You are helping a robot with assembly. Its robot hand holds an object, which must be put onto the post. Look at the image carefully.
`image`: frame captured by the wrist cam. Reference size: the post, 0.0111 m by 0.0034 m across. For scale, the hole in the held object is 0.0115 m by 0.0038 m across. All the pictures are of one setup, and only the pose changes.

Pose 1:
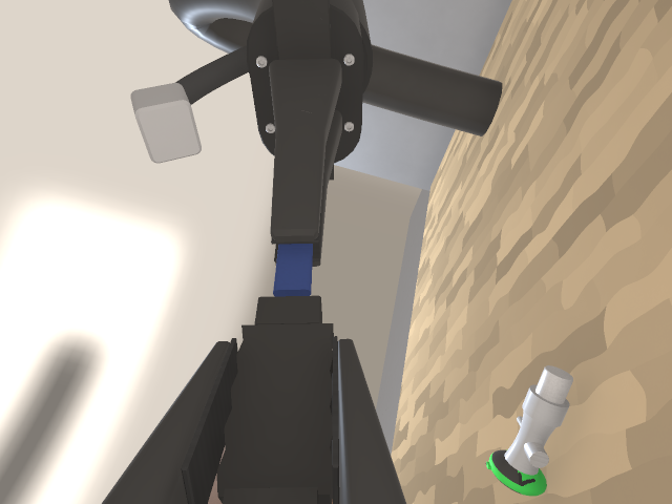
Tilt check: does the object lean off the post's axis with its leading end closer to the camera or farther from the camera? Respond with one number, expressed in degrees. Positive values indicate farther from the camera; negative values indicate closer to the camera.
0
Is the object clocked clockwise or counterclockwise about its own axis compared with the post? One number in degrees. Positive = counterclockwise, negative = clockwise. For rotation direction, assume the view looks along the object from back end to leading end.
0
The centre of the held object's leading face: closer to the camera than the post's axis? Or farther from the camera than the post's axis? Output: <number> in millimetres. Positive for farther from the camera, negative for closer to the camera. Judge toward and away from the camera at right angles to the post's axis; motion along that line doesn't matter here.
0.0
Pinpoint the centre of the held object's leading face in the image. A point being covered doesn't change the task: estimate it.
[291, 306]
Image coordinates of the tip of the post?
[292, 293]
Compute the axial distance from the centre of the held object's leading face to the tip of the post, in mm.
4.8

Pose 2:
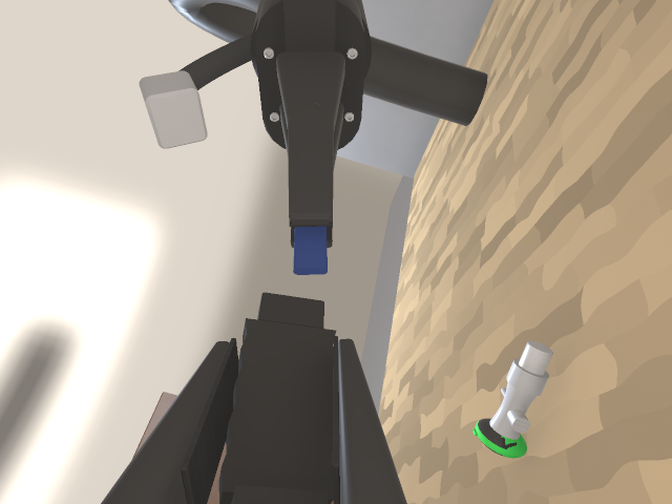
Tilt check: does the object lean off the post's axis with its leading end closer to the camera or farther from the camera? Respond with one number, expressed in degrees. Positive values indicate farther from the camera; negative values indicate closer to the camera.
2
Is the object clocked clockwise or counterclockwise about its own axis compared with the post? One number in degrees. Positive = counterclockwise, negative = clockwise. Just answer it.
-13
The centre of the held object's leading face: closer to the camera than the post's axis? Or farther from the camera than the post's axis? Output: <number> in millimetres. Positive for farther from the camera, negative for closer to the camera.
-6.0
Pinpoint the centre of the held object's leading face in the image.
[291, 306]
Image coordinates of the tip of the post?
[310, 271]
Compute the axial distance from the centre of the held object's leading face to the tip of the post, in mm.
18.5

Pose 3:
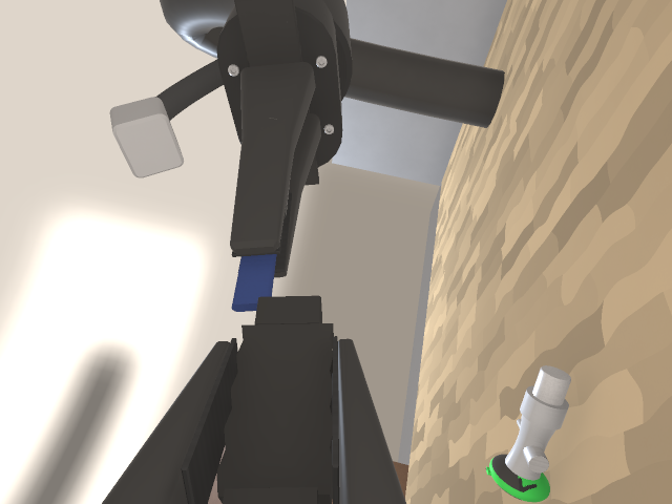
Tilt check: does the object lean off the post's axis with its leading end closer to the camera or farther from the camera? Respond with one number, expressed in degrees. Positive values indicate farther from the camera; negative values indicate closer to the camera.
0
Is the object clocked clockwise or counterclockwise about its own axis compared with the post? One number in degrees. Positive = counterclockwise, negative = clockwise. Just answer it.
-4
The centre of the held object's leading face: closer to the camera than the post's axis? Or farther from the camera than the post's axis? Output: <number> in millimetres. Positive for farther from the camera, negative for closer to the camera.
-2.4
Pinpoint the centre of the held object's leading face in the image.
[291, 306]
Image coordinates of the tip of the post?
[251, 307]
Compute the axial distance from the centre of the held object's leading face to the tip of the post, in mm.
0.2

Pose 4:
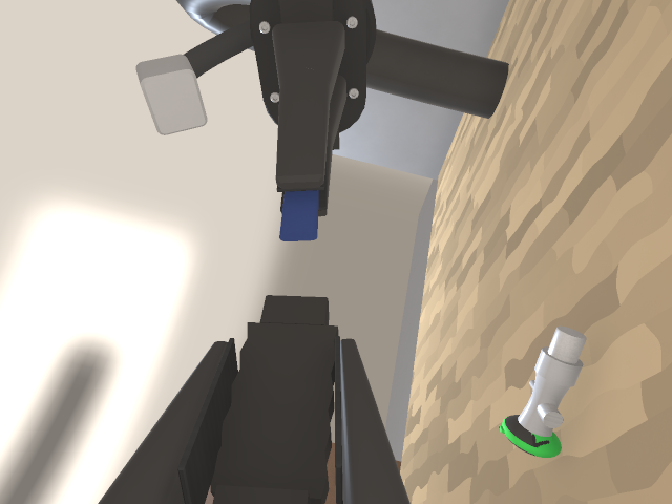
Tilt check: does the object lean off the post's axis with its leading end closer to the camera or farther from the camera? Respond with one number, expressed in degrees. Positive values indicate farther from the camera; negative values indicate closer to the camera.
-1
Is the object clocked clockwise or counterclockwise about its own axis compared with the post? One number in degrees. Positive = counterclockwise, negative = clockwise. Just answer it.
-2
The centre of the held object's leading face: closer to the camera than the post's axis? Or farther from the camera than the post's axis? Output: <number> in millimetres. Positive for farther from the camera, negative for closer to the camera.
11.7
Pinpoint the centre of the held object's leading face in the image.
[298, 306]
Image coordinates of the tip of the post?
[298, 236]
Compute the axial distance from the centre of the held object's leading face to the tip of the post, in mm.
16.2

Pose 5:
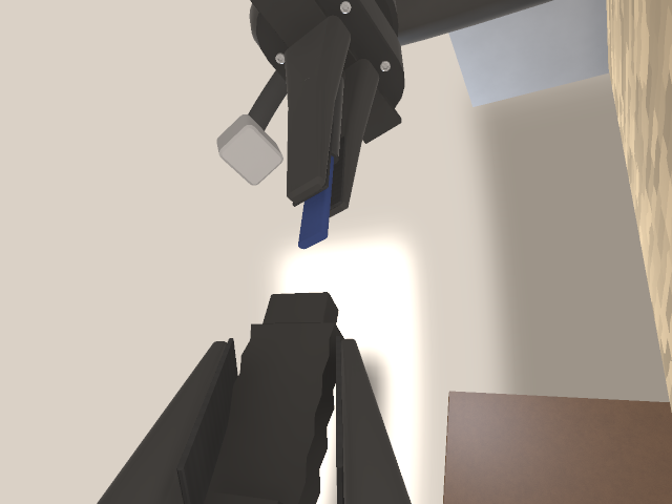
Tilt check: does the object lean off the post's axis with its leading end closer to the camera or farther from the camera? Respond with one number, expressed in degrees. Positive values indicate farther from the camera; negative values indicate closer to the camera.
-6
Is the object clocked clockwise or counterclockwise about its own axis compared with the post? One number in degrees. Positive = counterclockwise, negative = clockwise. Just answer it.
-20
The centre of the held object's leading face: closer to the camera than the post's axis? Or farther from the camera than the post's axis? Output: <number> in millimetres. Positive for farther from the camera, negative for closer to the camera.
0.0
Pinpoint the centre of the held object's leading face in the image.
[305, 302]
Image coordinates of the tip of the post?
[312, 240]
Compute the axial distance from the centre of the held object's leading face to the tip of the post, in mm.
23.9

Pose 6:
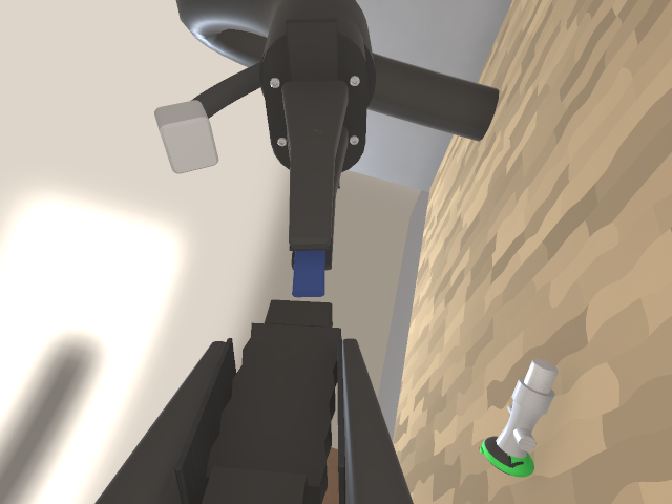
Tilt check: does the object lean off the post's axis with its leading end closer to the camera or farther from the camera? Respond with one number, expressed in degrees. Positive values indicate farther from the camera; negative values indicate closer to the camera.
8
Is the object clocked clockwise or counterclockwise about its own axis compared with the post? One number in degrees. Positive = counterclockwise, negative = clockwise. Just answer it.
0
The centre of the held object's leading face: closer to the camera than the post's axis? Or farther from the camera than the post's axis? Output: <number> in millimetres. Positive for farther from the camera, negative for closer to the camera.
-13.7
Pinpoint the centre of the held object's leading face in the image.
[302, 312]
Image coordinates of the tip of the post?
[308, 294]
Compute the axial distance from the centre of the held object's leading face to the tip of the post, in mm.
18.4
